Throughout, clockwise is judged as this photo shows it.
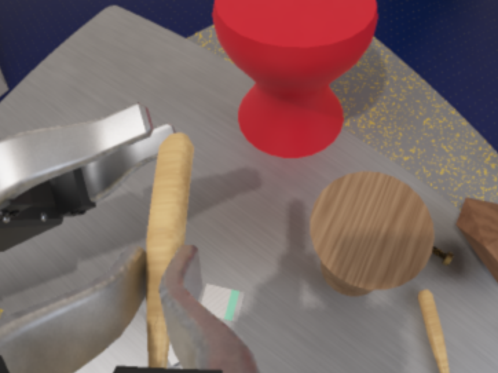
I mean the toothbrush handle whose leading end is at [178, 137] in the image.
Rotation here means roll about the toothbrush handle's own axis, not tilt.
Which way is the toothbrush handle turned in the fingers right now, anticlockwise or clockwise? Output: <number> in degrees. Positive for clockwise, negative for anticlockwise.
-8
